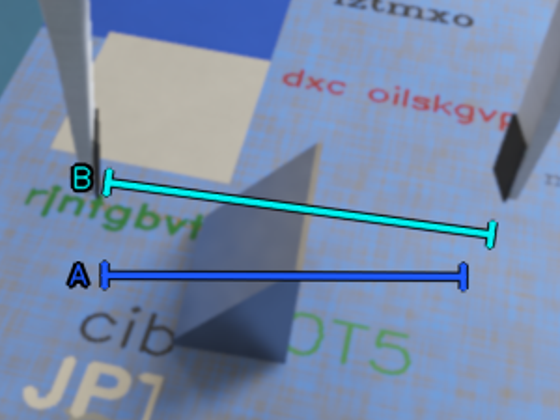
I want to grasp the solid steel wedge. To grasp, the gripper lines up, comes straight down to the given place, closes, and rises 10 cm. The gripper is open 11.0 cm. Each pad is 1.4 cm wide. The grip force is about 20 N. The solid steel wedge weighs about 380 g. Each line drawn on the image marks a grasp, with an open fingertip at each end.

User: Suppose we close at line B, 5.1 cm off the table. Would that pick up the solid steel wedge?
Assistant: No
